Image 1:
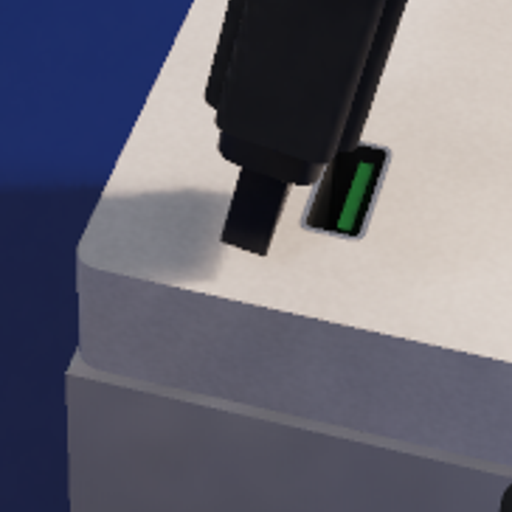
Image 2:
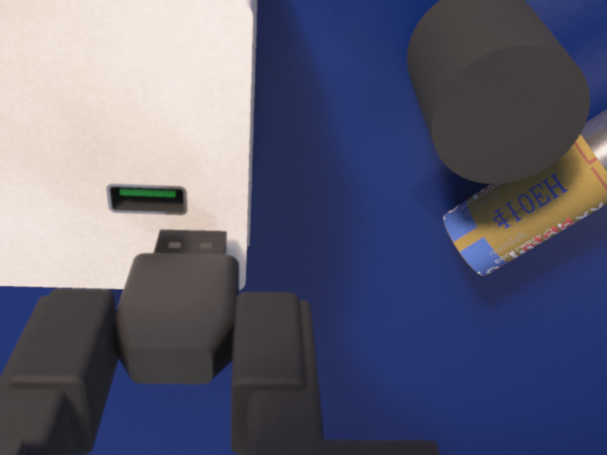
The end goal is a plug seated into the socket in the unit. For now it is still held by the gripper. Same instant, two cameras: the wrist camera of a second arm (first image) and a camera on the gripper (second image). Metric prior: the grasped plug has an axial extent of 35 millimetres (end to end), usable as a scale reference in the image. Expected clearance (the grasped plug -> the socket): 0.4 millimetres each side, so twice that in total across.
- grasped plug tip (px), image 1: (258,208)
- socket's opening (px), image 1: (347,187)
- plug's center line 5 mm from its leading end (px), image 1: (269,170)
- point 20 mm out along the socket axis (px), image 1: (362,23)
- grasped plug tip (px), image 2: (193,240)
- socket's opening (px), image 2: (147,199)
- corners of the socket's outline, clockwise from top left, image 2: (109,186), (183,188), (184,212), (112,210)
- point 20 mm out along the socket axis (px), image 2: (129,276)
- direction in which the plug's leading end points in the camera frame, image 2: [-0.05, -0.49, 0.87]
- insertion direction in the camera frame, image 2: [-0.04, -0.63, 0.78]
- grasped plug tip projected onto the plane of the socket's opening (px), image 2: (195,230)
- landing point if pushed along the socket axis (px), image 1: (257,229)

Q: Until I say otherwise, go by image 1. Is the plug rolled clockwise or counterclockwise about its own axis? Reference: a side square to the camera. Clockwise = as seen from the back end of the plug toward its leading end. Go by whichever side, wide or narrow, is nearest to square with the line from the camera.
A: clockwise

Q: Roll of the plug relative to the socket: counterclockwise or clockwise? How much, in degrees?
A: counterclockwise, 1°

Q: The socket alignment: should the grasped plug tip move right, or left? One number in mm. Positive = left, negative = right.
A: -8.2

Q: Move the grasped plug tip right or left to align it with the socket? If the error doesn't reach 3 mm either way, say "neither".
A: right

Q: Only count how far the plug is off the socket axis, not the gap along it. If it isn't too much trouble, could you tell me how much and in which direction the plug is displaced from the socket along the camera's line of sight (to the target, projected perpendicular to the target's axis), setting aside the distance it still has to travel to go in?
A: 6.7 mm toward the camera

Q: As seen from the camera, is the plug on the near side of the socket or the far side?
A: near

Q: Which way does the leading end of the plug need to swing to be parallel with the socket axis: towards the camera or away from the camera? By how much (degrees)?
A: towards, 2°

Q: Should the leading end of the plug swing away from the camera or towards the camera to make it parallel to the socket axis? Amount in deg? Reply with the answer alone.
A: towards, 2°

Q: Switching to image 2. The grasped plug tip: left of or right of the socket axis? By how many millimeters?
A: right, 9.2 mm
